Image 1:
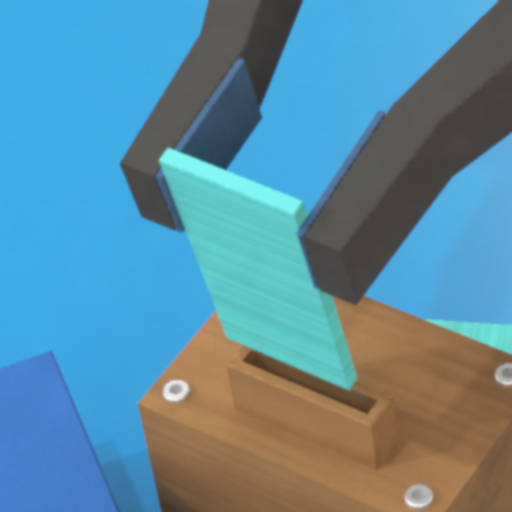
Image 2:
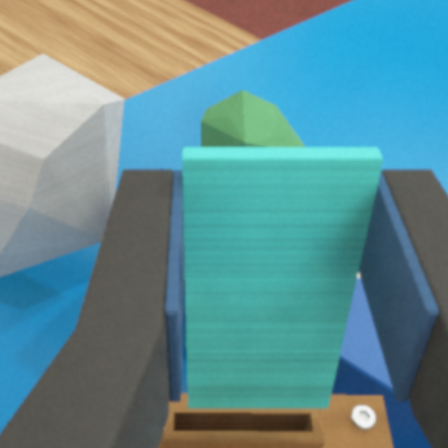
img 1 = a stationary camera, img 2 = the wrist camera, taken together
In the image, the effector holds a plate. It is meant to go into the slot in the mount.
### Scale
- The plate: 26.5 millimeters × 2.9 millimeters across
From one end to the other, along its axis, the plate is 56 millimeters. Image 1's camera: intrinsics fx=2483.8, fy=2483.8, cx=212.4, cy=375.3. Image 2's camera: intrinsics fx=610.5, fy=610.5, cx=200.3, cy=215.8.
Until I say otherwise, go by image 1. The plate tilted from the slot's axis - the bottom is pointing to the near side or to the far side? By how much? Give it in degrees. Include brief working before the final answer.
Bottom at (291, 358)
50 mm back along its center line: (237, 202)
If it were straight, that would be at (262, 161)
The difference has a component of 33.1 px to the near side
At about 4.2 px/mm, that's 33.1 / 4.2 = 7.9 mm
Its back end leans asin(7.9 / 50) = 9° that way, so its bottom points to the far side
So: 9 deg to the far side
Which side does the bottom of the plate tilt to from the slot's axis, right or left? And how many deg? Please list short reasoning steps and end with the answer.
Bottom at (291, 358)
50 mm back along its center line: (237, 202)
If it were straight, that would be at (262, 161)
The difference has a component of 30.6 px left
At about 6.01 px/mm, that's 30.6 / 6.01 = 5.1 mm
Its back end leans asin(5.1 / 50) = 6° that way, so its bottom points right
So: 6 deg right
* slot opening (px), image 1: (309, 380)
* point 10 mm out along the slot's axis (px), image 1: (304, 344)
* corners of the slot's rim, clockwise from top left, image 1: (252, 347), (378, 400), (367, 414), (241, 361)
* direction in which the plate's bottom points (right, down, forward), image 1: [0.21, 0.51, 0.84]
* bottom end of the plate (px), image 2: (257, 402)
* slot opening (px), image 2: (243, 421)
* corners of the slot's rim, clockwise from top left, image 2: (173, 412), (311, 413), (313, 431), (173, 430)
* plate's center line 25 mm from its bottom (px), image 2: (266, 313)
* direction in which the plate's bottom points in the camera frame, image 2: [0.00, 0.78, 0.62]
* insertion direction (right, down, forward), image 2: [-0.02, 0.65, 0.76]
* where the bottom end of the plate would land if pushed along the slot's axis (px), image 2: (254, 415)
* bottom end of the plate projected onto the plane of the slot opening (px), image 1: (294, 380)
